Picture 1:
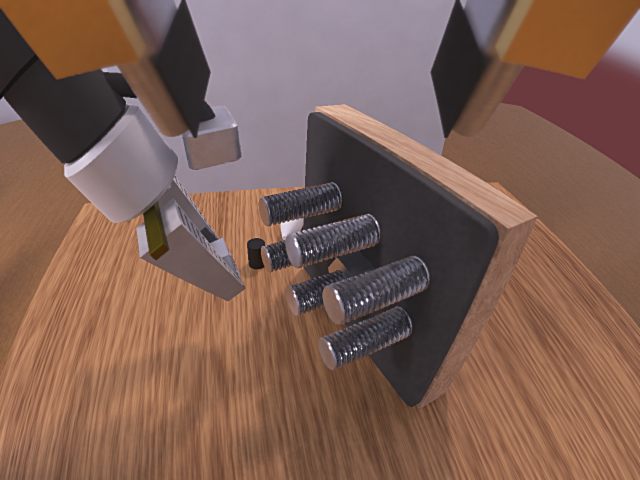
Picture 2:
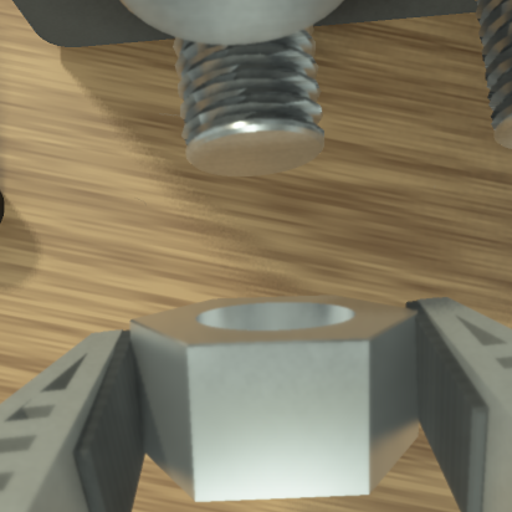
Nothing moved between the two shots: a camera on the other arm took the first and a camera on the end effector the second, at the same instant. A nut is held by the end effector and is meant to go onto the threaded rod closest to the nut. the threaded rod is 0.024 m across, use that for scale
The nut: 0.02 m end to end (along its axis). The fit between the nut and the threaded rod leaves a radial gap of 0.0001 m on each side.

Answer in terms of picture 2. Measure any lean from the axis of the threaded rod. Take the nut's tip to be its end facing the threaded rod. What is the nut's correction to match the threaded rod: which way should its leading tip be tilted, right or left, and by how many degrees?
Left, 4 degrees

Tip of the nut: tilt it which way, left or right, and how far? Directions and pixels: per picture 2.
4° to the left

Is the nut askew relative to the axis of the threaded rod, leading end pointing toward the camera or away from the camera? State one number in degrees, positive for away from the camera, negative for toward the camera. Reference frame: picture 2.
-15

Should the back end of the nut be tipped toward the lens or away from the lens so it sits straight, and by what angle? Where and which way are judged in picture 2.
Toward the lens, 15°

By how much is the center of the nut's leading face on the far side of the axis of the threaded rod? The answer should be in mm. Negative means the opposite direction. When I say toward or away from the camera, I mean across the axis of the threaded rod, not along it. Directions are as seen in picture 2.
-5.9

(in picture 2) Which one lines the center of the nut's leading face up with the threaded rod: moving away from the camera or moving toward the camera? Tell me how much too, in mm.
5.9 mm away
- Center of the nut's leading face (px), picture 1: (234,262)
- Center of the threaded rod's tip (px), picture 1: (265,259)
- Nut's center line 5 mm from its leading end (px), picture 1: (228,265)
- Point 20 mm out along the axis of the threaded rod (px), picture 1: (242,265)
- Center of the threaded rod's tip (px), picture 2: (256,155)
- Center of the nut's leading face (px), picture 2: (275,314)
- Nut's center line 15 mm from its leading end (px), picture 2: (278,408)
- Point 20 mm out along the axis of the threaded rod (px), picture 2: (268,274)
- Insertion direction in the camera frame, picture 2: [-0.10, -0.99, 0.08]
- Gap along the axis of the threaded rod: 27.1 mm
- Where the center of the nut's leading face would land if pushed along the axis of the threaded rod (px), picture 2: (258,142)
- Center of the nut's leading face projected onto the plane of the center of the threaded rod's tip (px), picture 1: (265,254)

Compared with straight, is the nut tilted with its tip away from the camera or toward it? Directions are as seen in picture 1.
It's tilted with its tip toward the camera.

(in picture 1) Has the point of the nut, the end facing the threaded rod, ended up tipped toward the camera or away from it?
Toward the camera
